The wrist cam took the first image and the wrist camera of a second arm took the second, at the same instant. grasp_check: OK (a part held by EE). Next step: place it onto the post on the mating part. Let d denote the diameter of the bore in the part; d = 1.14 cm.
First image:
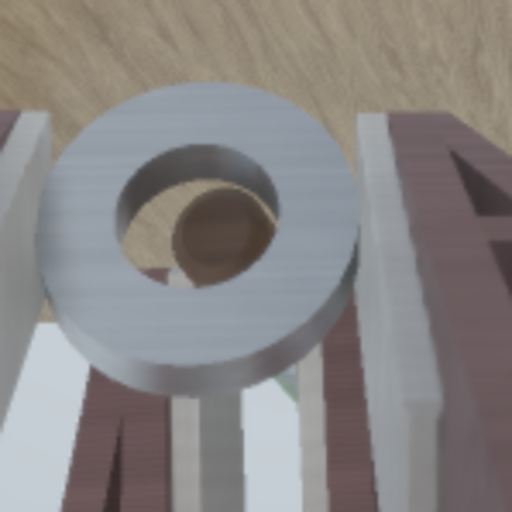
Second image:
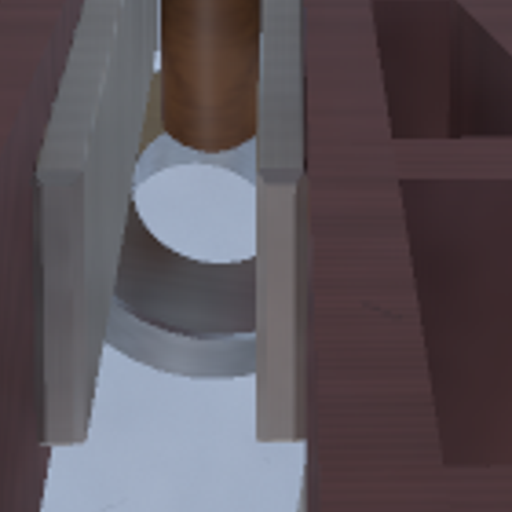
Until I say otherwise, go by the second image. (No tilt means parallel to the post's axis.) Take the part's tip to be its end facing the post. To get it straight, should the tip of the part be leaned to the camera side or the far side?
Lean it 13° to the far side.

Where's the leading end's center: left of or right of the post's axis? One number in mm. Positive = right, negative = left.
-0.1

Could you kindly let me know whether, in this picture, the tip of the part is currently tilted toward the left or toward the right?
The tip is tilted toward the right.

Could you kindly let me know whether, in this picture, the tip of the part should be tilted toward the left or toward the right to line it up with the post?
The tip should be tilted toward the left.

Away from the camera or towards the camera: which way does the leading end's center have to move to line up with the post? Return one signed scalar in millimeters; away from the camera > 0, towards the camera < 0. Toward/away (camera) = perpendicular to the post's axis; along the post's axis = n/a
2.5

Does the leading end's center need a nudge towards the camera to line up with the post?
no
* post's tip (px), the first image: (215, 230)
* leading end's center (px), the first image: (202, 249)
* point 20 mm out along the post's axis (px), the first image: (128, 124)
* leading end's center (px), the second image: (213, 190)
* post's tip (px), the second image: (214, 128)
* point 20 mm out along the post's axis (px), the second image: (217, 352)
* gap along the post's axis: 3.2 mm
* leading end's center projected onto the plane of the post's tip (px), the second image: (212, 152)
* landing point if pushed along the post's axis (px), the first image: (214, 264)
